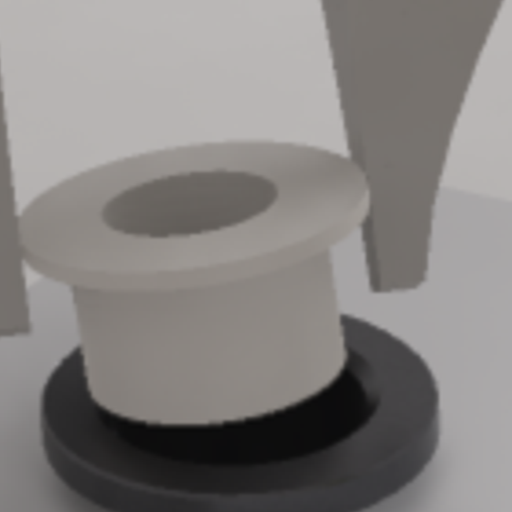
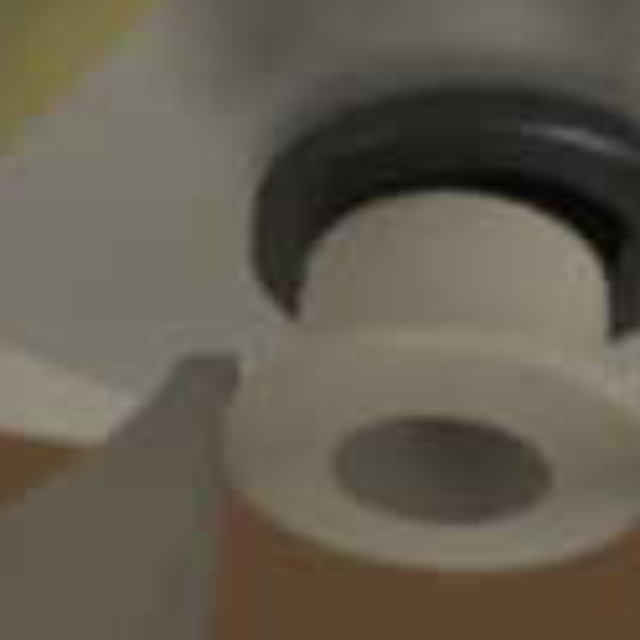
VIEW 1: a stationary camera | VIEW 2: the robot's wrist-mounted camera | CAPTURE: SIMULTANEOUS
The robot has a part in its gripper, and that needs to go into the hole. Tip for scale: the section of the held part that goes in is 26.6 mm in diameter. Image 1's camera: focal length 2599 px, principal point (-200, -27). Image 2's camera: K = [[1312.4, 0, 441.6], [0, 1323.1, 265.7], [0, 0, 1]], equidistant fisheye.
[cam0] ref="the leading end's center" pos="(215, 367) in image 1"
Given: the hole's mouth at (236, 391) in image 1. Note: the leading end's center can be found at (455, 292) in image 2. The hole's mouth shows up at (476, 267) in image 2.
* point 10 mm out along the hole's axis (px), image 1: (230, 305)
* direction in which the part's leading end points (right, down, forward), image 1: [0.19, 0.95, 0.24]
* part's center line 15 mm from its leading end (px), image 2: (443, 439)
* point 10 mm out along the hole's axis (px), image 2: (477, 366)
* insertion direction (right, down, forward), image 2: [0.00, -0.85, 0.53]
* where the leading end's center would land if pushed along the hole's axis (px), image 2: (455, 264)
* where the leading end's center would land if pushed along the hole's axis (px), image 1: (217, 391)
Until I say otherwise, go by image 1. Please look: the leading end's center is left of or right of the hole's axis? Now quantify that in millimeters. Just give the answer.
left, 2 mm
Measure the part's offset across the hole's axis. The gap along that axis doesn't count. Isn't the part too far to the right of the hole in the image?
No
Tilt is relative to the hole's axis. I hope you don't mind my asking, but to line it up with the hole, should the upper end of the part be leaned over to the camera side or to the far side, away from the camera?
Camera side
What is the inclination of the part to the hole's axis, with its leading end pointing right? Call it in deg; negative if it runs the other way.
5
